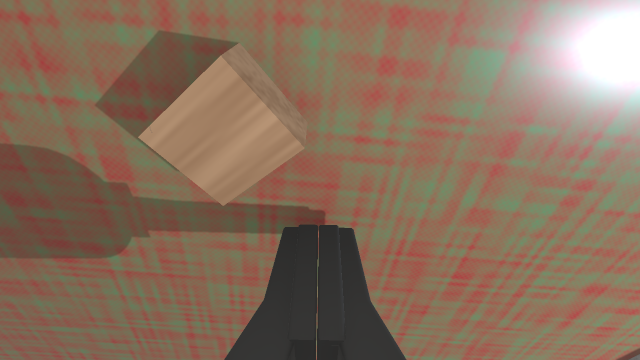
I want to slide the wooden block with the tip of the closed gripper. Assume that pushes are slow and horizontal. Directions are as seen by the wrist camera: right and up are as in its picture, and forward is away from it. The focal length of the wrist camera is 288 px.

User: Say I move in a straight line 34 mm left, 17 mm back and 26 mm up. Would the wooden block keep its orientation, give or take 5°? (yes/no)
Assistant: no

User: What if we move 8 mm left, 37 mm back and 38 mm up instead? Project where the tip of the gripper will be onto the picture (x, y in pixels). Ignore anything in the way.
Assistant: [276, 80]

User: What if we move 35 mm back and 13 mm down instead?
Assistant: [317, 340]

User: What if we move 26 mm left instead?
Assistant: [239, 238]

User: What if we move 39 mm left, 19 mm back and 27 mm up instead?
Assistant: [164, 150]
